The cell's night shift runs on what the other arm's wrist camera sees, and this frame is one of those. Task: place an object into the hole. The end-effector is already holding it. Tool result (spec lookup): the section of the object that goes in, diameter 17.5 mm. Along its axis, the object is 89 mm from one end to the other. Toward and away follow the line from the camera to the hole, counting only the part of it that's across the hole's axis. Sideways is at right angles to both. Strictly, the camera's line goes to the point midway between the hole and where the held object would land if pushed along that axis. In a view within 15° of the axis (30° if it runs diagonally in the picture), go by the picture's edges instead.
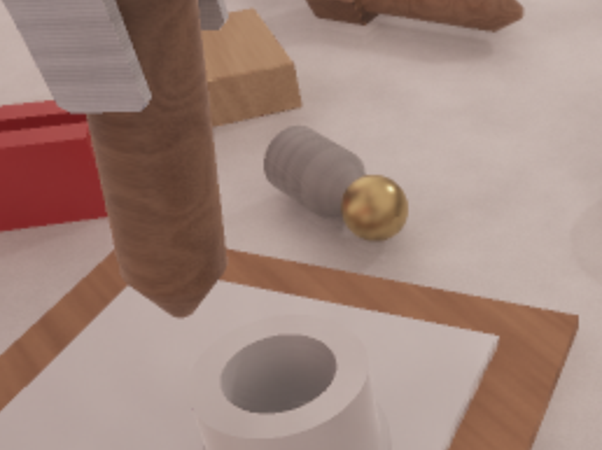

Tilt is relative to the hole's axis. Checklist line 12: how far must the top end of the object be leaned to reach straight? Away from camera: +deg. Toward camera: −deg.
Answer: 3°
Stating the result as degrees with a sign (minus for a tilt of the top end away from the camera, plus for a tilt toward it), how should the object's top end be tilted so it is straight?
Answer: -3°
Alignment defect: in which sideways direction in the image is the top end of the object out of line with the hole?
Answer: Right
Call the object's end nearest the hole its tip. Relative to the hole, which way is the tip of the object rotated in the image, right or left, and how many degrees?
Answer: Left, 7 degrees
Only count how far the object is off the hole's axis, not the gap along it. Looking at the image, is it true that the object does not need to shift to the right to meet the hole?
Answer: No
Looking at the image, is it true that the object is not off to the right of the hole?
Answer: Yes
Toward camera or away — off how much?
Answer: 9 mm away from the camera.
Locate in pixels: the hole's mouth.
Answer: [279, 372]
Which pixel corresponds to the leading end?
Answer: [181, 309]
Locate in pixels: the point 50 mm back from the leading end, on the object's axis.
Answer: [139, 47]
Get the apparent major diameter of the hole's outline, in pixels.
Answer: 119 px
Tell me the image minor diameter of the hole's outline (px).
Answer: 76 px
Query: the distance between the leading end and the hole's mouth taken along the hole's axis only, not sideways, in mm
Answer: 13 mm
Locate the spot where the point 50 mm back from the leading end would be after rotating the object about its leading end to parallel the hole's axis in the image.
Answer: [93, 43]
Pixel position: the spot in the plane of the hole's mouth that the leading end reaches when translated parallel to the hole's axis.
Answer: [199, 361]
